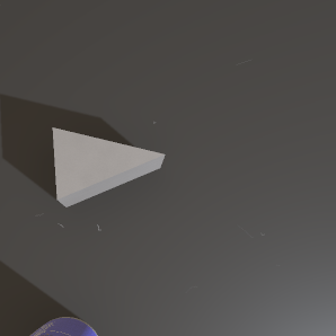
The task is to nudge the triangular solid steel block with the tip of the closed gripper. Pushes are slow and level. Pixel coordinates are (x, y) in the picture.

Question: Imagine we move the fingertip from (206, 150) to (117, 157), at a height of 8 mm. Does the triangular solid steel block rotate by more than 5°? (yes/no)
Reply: yes
